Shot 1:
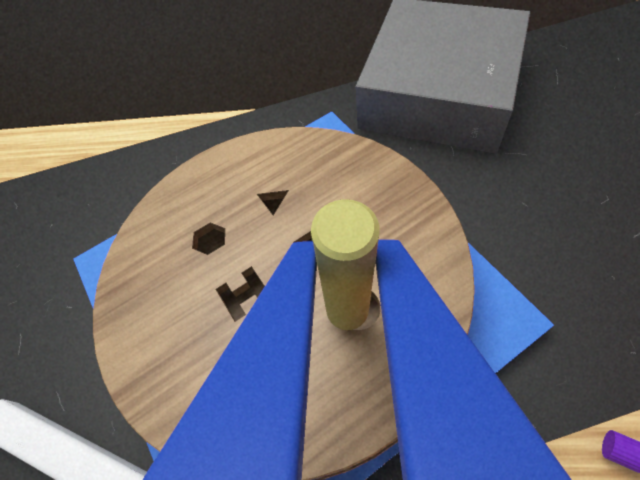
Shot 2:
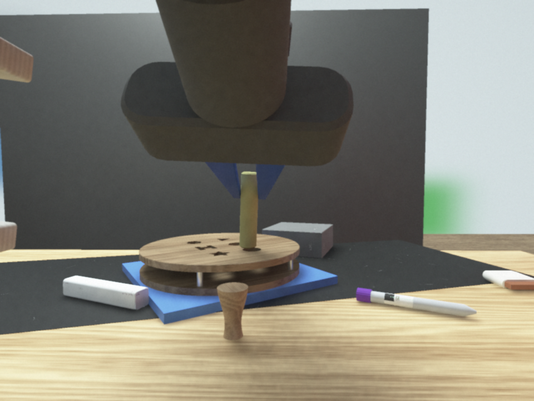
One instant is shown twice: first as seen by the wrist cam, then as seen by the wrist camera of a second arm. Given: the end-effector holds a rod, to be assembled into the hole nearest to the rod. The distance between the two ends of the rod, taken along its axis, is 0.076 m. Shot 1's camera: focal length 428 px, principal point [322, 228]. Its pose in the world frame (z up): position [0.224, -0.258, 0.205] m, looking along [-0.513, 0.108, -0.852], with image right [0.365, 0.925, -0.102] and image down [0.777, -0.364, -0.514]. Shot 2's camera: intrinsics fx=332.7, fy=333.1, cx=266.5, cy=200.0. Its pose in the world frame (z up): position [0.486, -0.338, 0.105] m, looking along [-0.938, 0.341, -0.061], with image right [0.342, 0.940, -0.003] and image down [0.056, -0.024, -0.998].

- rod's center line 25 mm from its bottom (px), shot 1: [346, 290]
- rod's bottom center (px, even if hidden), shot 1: [347, 309]
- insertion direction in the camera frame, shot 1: [0.10, 0.51, 0.85]
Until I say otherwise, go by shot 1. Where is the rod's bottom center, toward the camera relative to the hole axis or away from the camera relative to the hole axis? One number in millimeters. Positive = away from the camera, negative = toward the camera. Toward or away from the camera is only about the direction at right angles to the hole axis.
-1.7
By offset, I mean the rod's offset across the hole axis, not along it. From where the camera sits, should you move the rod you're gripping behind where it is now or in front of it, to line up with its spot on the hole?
Behind
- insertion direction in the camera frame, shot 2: [0.00, 1.00, 0.06]
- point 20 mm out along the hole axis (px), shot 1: [355, 288]
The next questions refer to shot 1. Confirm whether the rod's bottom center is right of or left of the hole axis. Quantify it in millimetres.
left, 4.2 mm
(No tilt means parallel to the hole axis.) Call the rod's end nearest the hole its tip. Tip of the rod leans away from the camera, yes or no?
Yes
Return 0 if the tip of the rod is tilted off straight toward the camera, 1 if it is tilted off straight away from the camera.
1
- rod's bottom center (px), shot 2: [247, 246]
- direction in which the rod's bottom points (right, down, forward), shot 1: [0.06, 0.45, 0.89]
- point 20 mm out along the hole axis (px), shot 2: [251, 230]
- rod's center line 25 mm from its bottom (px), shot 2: [248, 222]
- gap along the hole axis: 3.2 mm
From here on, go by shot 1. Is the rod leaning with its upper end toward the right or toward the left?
Its upper end is leaning toward the right.
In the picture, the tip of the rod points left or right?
left
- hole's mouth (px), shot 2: [251, 249]
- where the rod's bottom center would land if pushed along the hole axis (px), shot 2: [247, 249]
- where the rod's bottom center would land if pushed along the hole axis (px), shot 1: [347, 312]
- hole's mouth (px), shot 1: [357, 307]
